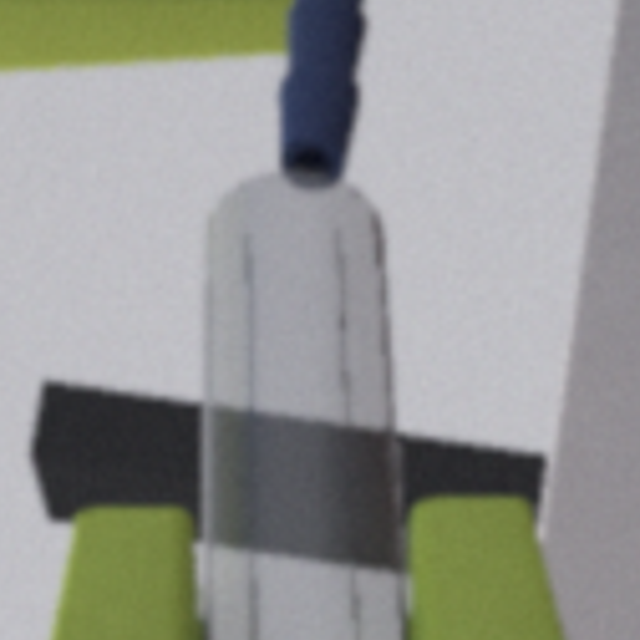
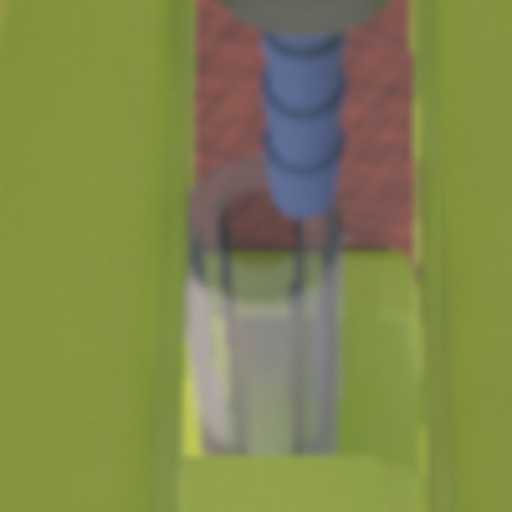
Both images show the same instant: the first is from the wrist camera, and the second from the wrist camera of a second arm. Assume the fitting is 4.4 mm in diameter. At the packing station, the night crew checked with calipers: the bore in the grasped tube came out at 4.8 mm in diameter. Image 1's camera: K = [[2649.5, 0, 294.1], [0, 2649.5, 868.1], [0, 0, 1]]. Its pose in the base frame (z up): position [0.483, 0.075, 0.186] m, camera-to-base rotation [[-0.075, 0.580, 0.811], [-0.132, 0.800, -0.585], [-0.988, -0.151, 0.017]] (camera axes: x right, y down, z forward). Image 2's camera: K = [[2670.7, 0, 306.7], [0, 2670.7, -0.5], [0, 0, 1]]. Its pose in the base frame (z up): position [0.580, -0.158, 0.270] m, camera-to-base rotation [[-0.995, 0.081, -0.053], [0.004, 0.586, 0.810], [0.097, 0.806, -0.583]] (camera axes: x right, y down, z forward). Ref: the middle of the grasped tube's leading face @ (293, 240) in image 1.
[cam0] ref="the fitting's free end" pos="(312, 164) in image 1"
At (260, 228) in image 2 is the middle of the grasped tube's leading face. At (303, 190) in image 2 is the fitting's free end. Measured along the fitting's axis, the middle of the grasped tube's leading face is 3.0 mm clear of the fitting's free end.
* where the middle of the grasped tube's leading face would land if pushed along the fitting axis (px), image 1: (297, 201)
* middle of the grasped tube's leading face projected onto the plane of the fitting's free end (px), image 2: (259, 203)
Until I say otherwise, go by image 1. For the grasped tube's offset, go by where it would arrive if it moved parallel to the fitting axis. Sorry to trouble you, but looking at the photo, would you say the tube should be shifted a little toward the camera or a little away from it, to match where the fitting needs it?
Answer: toward
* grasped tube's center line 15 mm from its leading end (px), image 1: (299, 447)
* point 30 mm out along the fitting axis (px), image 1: (269, 601)
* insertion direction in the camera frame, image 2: [0.00, -0.53, -0.85]
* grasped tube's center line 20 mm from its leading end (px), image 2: (265, 350)
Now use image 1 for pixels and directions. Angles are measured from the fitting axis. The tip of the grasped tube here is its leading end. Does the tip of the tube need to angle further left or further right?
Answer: Further right
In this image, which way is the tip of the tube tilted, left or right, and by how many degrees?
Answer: Left, 5 degrees
